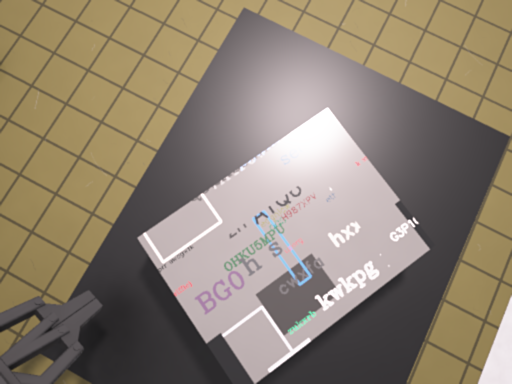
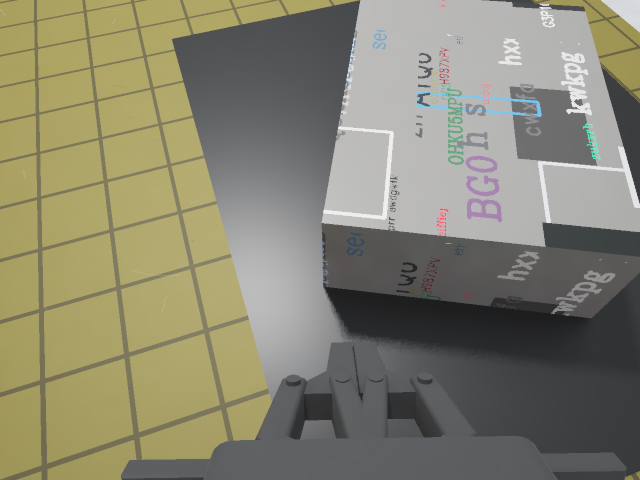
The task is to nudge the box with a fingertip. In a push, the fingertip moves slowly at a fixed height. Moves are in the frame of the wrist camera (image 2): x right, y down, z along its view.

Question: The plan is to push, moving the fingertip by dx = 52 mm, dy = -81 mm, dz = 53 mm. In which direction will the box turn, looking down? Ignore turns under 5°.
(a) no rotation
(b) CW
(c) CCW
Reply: a
